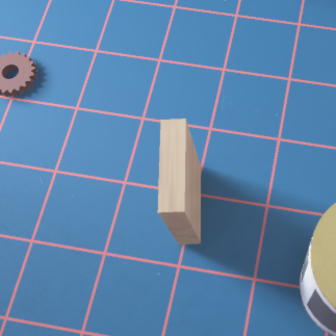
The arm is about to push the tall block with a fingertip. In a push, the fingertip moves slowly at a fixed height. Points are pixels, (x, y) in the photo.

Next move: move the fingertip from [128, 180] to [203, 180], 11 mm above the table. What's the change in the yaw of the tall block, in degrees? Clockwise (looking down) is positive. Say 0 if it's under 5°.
45

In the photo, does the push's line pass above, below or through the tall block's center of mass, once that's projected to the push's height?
Above it

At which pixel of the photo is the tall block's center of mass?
[182, 186]
